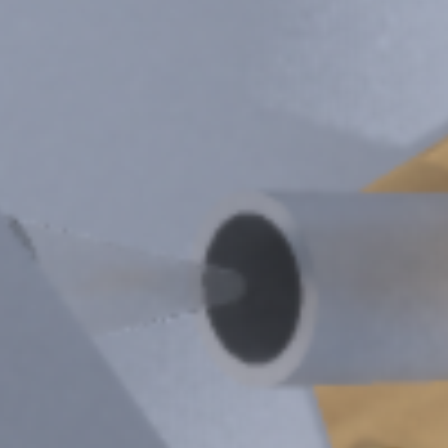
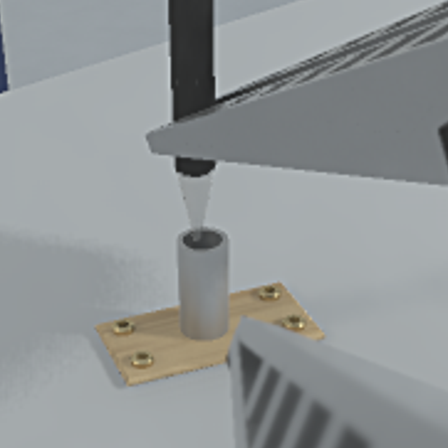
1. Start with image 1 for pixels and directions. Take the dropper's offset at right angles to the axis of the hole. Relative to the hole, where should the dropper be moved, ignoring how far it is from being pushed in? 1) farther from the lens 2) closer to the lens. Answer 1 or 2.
2

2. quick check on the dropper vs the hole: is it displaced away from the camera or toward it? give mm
away from the camera, 1 mm
